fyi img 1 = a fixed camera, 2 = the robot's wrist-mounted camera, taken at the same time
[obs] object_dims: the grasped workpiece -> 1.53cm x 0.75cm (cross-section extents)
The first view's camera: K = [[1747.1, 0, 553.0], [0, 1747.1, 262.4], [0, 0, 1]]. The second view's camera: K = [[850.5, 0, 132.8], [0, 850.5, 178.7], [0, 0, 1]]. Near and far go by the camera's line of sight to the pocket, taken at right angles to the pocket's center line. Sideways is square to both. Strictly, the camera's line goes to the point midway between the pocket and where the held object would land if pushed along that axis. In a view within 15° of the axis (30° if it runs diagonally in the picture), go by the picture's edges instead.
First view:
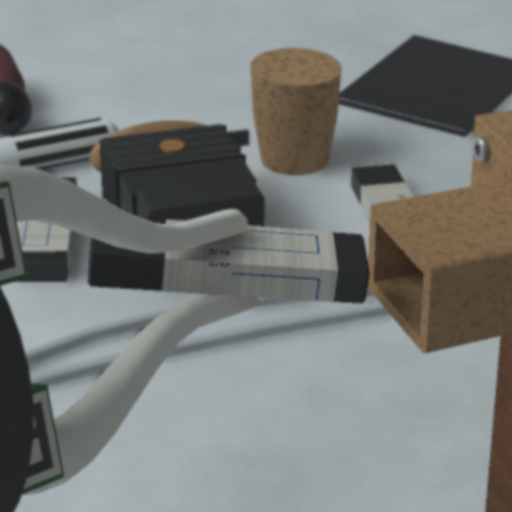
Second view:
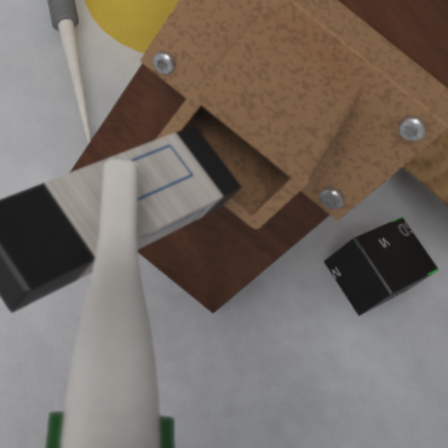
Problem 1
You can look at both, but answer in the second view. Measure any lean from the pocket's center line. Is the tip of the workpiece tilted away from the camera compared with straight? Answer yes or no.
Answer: yes

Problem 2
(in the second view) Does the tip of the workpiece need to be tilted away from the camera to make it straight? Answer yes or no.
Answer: no

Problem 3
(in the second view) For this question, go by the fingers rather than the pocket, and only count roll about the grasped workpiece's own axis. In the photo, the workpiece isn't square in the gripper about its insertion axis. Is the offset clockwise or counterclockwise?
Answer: Clockwise

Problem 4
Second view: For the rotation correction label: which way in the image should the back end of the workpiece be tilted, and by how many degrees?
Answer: Right, 19°

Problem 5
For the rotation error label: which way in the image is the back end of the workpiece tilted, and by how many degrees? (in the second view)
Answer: Left, 19°

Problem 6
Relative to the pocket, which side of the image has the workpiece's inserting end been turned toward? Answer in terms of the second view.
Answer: Right

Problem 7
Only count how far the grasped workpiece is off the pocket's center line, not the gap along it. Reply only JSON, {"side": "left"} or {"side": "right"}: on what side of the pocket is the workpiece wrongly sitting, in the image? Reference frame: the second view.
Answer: {"side": "left"}

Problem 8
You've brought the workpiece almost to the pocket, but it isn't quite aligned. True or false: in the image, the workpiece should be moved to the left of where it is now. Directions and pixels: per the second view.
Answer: False

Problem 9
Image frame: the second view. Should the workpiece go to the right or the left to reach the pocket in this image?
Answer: The right

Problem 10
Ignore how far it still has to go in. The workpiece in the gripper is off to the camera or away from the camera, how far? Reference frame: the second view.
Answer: To the camera, 2.4 mm.
